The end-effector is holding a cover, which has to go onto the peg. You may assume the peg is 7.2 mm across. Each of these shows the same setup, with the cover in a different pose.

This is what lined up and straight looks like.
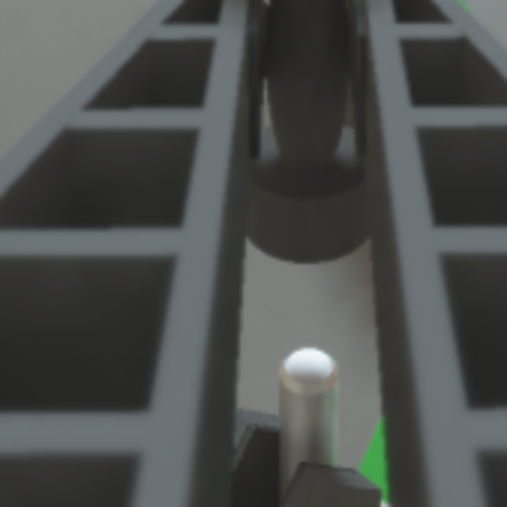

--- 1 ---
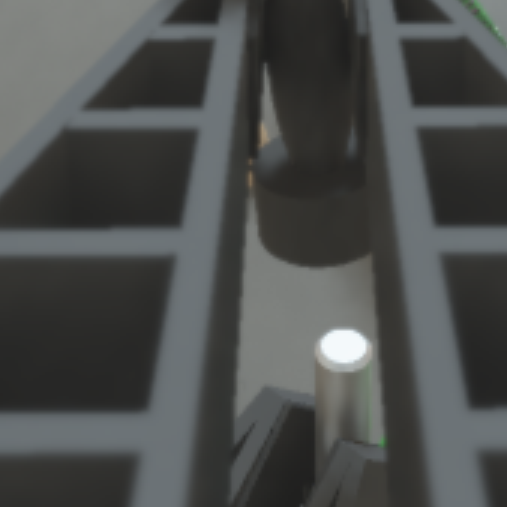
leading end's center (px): (325, 227)
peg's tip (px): (343, 345)

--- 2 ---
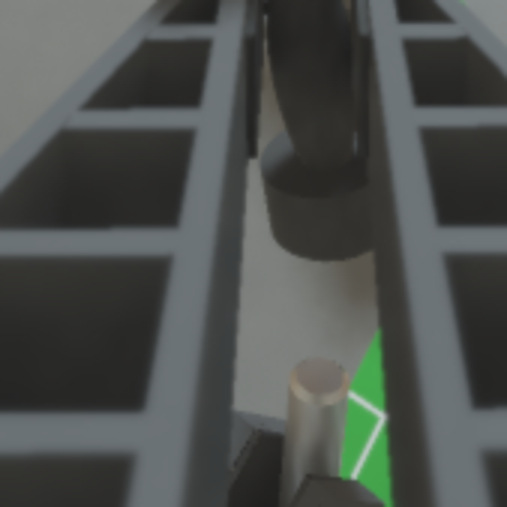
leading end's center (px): (335, 218)
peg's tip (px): (320, 375)

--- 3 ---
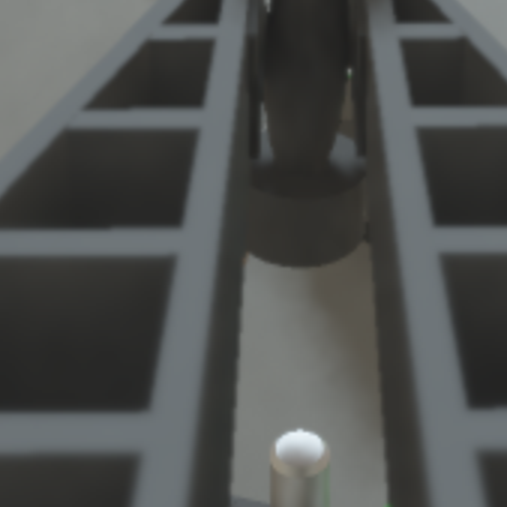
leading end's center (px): (297, 227)
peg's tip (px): (299, 448)

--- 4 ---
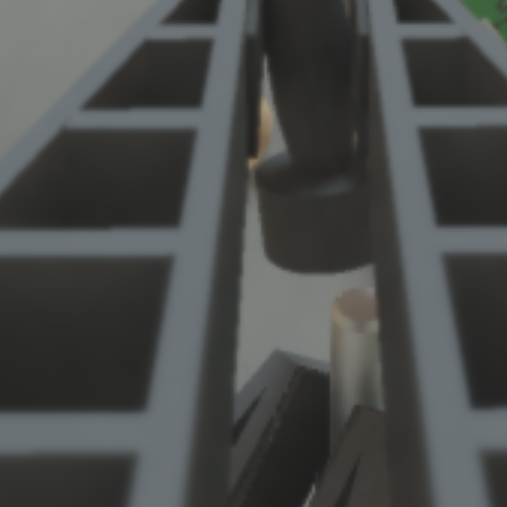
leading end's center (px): (332, 242)
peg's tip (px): (362, 304)

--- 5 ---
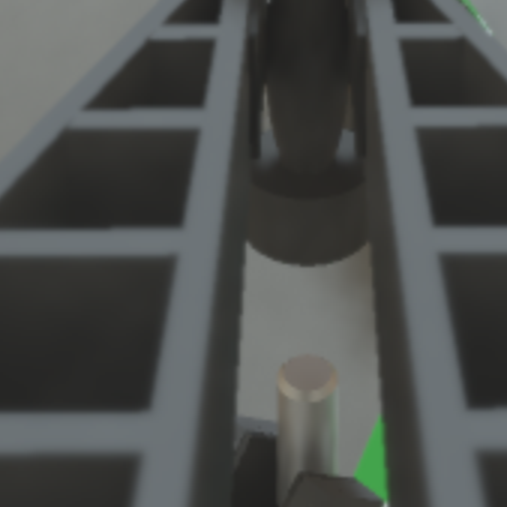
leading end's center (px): (307, 225)
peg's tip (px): (307, 372)

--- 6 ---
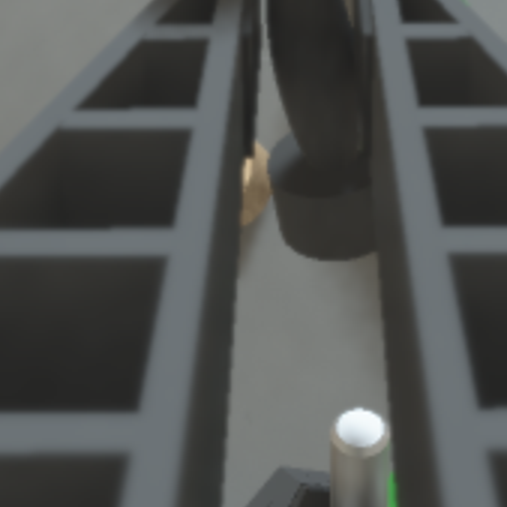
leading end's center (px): (344, 217)
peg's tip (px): (360, 428)
